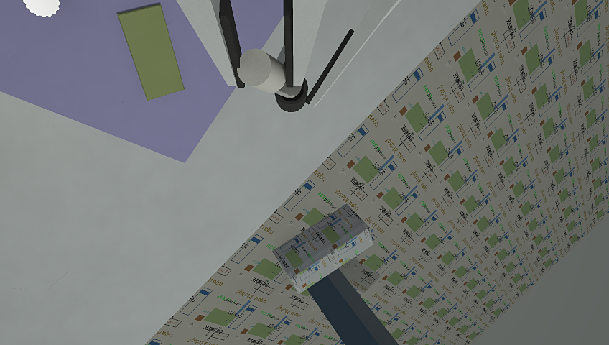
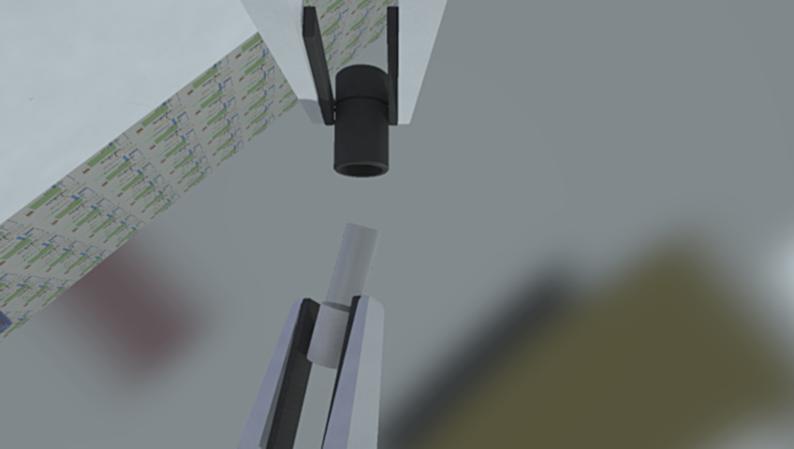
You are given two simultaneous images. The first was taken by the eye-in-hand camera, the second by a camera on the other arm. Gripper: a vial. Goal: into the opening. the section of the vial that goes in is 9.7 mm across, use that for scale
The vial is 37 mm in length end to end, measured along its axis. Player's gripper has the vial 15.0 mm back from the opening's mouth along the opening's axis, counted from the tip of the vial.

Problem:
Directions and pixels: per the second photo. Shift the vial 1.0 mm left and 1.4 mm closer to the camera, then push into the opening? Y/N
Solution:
No. Tilt the vial's tail end 14.3 degrees right and 11.0 degrees closer to the camera, pivoting on its tip. Then make that move, and push it straight in.
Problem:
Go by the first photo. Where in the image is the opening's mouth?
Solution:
(290, 87)
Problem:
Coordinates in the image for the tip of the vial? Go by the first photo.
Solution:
(290, 85)
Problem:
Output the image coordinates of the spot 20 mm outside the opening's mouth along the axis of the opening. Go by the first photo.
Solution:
(290, 79)
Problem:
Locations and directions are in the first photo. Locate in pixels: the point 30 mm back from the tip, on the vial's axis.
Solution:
(262, 71)
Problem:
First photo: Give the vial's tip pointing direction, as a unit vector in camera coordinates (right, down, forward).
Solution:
[0.28, -0.04, 0.96]
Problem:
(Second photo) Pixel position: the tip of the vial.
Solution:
(364, 226)
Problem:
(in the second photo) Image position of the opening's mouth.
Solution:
(361, 170)
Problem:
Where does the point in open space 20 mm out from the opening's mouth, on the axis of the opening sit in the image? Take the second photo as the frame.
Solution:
(360, 244)
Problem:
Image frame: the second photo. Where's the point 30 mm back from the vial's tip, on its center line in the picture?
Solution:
(335, 336)
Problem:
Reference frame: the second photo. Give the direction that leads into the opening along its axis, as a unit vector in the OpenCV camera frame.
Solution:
[0.00, -0.98, 0.19]
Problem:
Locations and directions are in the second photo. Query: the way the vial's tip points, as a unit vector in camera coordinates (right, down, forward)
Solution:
[0.26, -0.97, 0.01]
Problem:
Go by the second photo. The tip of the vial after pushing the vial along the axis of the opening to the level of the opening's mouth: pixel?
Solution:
(365, 172)
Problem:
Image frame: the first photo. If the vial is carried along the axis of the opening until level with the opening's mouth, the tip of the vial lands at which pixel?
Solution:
(290, 92)
